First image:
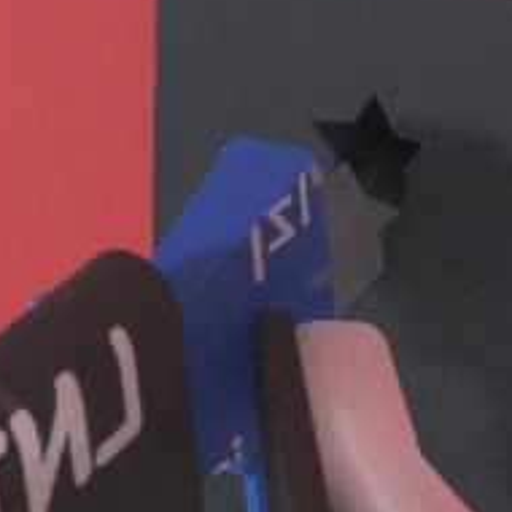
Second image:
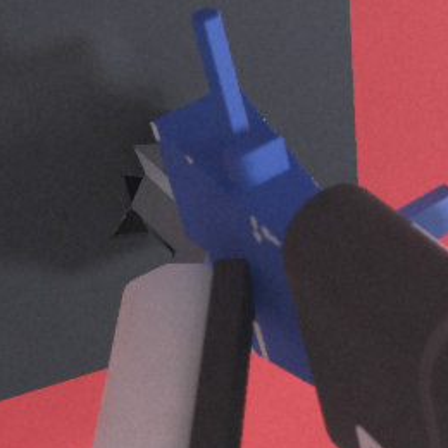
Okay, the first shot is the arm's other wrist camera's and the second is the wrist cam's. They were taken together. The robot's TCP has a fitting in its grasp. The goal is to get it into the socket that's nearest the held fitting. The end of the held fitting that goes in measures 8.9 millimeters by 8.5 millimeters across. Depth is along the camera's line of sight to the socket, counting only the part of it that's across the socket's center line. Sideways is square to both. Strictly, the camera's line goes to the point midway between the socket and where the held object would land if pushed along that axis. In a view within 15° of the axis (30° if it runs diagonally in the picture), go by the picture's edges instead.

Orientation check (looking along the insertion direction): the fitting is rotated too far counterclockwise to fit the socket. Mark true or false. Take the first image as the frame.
True
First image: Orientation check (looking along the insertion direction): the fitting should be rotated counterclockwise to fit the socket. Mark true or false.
False
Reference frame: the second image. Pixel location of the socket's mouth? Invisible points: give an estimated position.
(164, 207)
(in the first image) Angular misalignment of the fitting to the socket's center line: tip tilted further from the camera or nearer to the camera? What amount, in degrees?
6° nearer
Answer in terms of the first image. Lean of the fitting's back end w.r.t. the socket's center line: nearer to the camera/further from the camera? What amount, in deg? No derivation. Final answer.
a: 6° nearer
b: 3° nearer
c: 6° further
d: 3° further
c
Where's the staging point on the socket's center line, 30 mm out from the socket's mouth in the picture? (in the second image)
(294, 432)
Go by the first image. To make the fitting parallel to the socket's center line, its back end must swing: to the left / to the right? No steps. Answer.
Right
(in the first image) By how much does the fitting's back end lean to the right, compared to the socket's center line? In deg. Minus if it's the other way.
-9
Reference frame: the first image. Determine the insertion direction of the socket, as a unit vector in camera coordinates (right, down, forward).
[0.37, -0.36, 0.86]
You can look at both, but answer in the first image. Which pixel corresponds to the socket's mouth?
(371, 155)
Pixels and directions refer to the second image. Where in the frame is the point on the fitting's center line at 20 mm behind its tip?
(302, 281)
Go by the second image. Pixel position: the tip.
(173, 167)
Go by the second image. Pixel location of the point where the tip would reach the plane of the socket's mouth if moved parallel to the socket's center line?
(167, 159)
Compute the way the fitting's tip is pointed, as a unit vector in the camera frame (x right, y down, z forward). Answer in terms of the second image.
[-0.59, -0.43, 0.69]
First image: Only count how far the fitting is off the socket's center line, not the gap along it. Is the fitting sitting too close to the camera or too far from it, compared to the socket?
Too far
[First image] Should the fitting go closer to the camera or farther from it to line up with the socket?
Closer
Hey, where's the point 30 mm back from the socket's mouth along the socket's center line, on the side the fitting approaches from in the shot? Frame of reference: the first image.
(210, 387)
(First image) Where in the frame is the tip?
(350, 214)
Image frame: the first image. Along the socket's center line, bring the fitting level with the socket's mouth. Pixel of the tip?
(357, 205)
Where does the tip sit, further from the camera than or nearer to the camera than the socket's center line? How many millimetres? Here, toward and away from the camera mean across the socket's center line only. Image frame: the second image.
4 mm nearer
